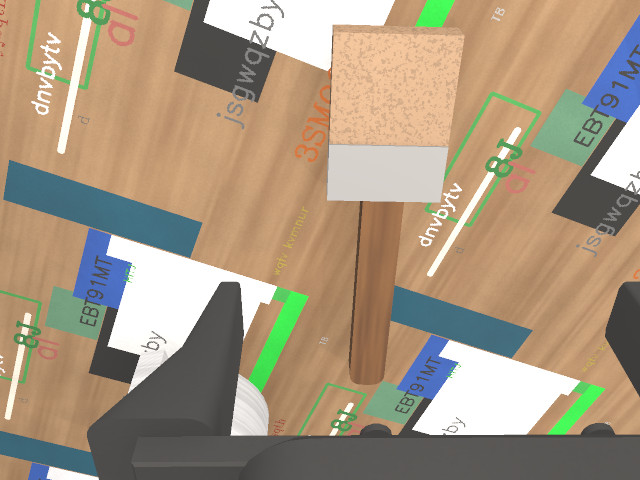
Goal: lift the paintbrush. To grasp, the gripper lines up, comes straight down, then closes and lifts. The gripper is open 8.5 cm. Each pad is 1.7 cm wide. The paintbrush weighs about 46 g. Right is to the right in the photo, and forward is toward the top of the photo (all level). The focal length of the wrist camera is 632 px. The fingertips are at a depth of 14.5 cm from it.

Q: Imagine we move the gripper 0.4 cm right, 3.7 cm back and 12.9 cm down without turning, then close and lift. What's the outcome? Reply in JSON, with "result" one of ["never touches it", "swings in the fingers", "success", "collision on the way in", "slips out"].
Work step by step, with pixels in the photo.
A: Open fingertips: [285, 187] and [481, 188]
Their height above the table: 1.0 cm
Way in: clear.
The fingers overlap it by 0.3 cm from their tips.
Width at the pads: 4.8 cm
Once gripped, the pads press on it head-on.
Weight: about 46 g
Center of mass: [382, 194], 0.5 cm horizontally from the middle of where it's gripped
The pads can hold that.
Answer: {"result": "success"}
